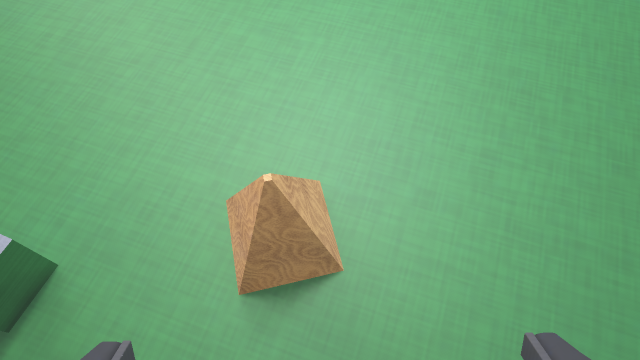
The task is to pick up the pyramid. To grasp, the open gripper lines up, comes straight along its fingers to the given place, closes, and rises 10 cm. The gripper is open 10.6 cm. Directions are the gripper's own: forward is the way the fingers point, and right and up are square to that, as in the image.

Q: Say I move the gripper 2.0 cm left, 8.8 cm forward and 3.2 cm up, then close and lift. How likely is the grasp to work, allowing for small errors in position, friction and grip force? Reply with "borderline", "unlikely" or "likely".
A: unlikely

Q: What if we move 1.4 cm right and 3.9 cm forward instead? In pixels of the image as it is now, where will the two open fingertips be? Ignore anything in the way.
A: (218, 270) and (510, 263)

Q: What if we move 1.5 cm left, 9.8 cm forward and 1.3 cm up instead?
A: (182, 181) and (401, 176)
